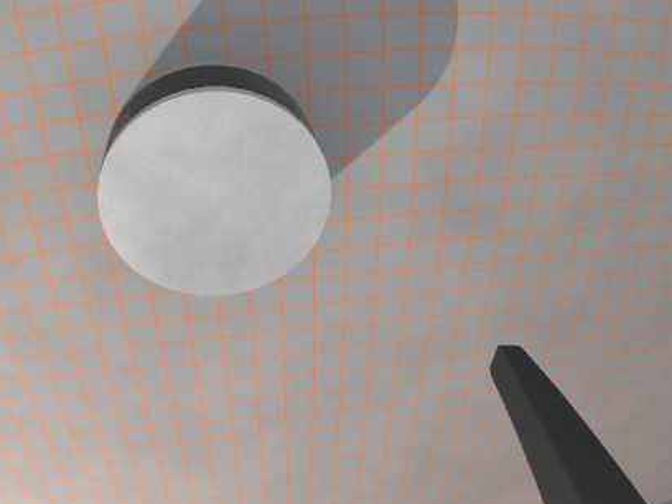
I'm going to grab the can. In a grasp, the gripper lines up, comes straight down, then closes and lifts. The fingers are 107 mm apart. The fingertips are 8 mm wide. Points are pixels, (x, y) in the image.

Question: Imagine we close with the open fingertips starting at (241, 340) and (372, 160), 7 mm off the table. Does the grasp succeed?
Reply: No
